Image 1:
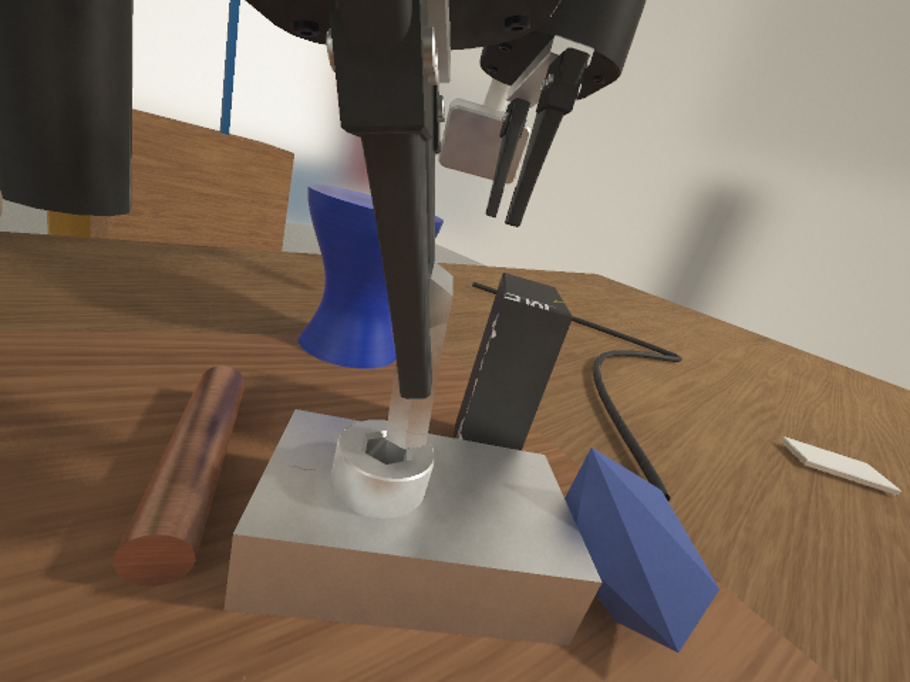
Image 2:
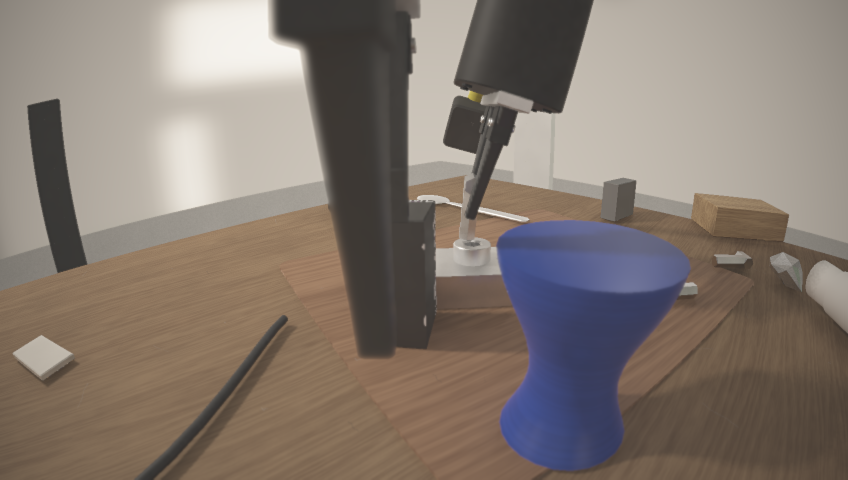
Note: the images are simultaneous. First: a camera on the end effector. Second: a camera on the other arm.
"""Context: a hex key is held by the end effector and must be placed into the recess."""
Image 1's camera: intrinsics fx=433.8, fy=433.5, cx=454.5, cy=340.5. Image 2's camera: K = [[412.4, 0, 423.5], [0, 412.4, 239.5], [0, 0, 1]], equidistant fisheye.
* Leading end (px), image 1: (406, 437)
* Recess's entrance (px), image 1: (387, 446)
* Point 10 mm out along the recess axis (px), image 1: (397, 407)
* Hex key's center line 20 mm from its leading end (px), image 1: (419, 354)
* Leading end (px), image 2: (466, 238)
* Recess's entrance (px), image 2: (472, 243)
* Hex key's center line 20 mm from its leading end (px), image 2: (470, 204)
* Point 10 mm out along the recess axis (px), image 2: (472, 226)
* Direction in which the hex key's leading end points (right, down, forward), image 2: [-0.08, 0.94, 0.32]
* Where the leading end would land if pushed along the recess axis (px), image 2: (466, 243)
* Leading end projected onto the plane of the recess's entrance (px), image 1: (403, 449)
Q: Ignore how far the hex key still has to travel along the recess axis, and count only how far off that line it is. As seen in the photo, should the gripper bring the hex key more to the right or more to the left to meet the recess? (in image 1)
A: It should bring it more to the left.
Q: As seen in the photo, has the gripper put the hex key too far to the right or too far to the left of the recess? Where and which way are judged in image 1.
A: It has put it too far to the right.
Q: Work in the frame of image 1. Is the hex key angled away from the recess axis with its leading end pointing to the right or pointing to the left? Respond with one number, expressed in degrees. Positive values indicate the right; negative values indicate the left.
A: 5
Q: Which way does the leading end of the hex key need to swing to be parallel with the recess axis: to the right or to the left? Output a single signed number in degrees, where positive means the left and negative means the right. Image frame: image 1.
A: 5
